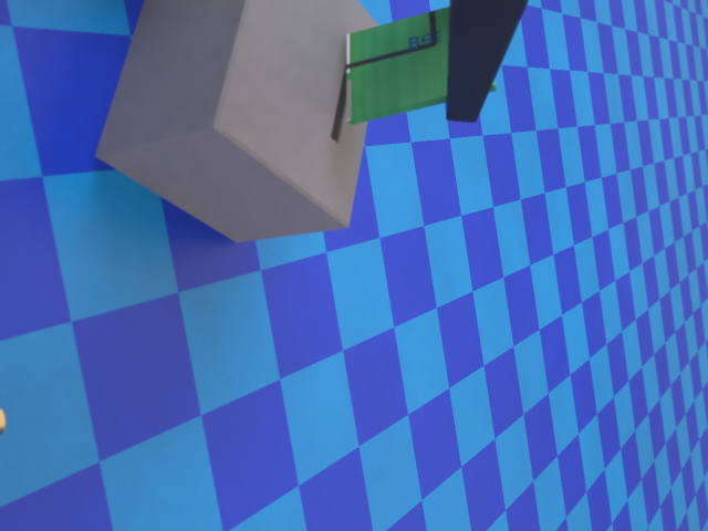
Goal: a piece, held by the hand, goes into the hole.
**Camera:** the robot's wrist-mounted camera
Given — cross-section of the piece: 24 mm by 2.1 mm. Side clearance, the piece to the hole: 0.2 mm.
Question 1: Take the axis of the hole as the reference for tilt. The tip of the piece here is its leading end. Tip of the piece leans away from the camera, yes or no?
No

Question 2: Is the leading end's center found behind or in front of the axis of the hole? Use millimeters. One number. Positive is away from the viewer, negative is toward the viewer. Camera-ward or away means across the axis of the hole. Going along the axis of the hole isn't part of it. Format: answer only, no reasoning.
-1.1

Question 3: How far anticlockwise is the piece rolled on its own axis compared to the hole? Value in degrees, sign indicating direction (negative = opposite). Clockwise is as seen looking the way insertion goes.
-0.9

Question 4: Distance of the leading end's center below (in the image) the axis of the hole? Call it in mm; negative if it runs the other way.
-2.8
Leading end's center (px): (348, 78)
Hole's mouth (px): (344, 93)
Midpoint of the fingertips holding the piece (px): (464, 54)
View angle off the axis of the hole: 56.5 degrees
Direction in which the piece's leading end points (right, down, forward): [-0.94, 0.17, 0.31]
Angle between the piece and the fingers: 69.4 degrees
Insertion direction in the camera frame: [-0.82, 0.08, 0.57]
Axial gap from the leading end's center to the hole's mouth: 2.7 mm
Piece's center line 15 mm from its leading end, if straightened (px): (406, 63)
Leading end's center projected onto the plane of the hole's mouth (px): (338, 81)
